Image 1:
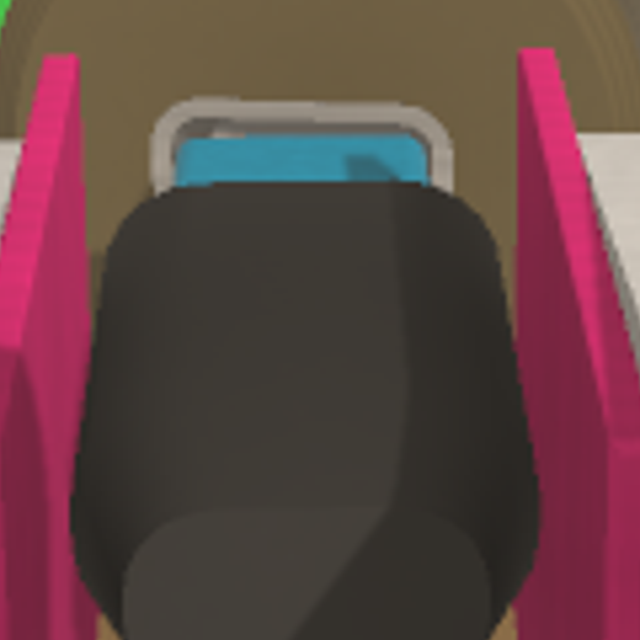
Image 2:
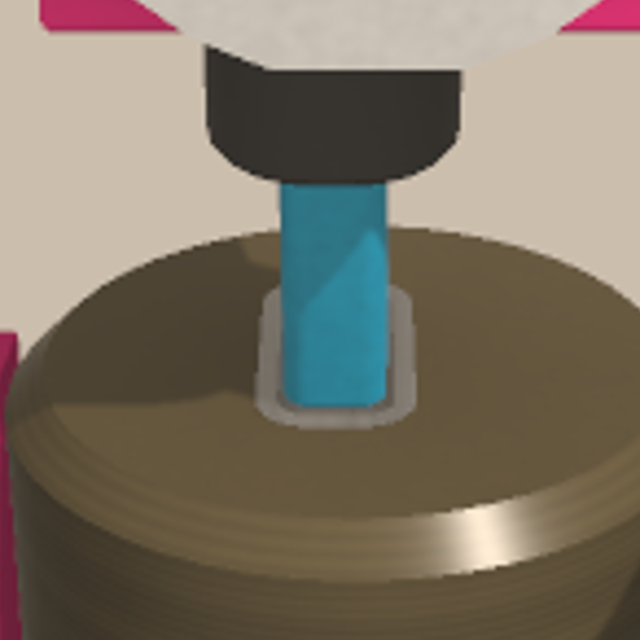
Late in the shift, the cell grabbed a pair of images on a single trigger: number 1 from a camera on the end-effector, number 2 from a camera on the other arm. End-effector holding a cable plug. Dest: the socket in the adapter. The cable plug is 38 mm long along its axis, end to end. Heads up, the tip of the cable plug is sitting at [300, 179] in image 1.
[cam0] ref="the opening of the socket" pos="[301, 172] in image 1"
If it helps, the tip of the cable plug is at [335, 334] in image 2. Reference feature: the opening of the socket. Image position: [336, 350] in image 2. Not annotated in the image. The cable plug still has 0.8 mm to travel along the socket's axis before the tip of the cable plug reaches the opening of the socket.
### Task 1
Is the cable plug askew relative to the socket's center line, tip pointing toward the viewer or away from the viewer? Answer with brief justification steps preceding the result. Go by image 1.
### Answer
Tip at [300, 179]
30 mm back along its center line: [305, 496]
If it were straight, that would be at [193, 495]
The difference has a component of 30.8 px toward the viewer
At about 25.25 px/mm, that's 30.8 / 25.25 = 1.2 mm
Its rear end leans asin(1.2 / 30) = 2° that way, so its tip points away from the viewer
=> Away
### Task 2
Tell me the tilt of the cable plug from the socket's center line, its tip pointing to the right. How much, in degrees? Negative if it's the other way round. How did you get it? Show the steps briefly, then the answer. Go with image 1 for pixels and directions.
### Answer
Tip at [300, 179]
30 mm back along its center line: [305, 496]
If it were straight, that would be at [193, 495]
The difference has a component of 106.2 px to the right
At about 28.59 px/mm, that's 106.2 / 28.59 = 3.7 mm
Its rear end leans asin(3.7 / 30) = 7° that way, so its tip points to the left
=> -7
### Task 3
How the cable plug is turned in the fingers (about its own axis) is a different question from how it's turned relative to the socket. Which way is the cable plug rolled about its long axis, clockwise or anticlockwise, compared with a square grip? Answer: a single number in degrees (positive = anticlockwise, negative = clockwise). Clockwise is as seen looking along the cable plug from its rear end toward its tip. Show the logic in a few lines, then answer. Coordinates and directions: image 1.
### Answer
Across its tip, its midline runs from [176, 181] to [425, 177]
Square in the fingers, that would run from [176, 181] to [425, 177]
So it's rolled about 0°
=> 0
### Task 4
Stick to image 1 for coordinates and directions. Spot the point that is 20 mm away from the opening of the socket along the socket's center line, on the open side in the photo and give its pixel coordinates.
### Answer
[237, 362]
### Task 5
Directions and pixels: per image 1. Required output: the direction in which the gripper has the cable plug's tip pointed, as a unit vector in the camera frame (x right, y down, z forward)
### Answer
[-0.03, -0.34, 0.94]
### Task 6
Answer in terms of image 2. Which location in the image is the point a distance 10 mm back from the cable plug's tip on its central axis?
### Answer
[334, 133]
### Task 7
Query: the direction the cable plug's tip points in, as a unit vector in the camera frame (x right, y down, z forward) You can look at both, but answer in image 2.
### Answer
[0.00, 0.82, 0.57]
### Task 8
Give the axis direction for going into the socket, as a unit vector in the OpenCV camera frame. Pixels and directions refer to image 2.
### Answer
[0.00, 0.89, 0.46]
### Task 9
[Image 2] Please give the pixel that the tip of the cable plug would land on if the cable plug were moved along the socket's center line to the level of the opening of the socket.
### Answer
[335, 350]
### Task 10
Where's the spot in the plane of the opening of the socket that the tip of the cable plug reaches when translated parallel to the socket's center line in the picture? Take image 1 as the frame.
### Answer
[303, 173]
